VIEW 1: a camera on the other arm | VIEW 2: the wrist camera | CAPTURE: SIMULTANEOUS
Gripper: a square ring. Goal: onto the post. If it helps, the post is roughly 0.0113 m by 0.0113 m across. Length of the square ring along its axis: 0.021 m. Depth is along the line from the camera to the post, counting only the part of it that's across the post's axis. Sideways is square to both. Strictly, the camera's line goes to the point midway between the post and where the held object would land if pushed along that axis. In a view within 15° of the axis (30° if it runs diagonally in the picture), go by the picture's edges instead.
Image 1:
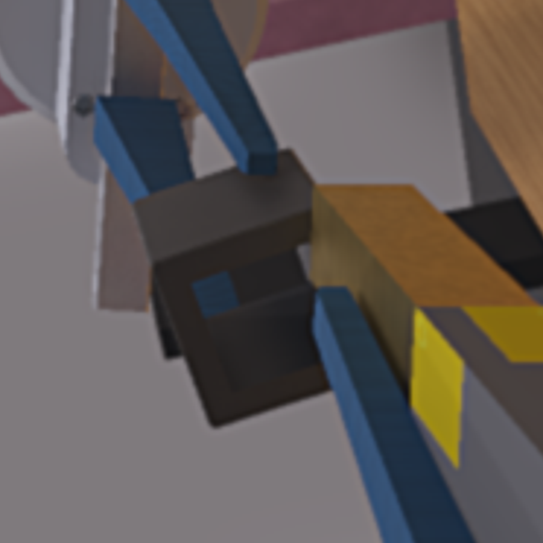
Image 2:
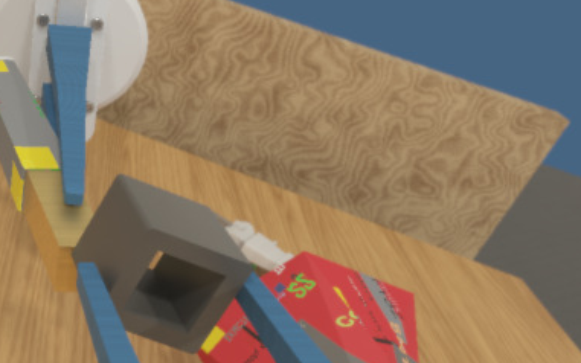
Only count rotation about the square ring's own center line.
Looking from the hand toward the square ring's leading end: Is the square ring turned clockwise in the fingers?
Yes
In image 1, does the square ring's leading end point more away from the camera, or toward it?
Toward
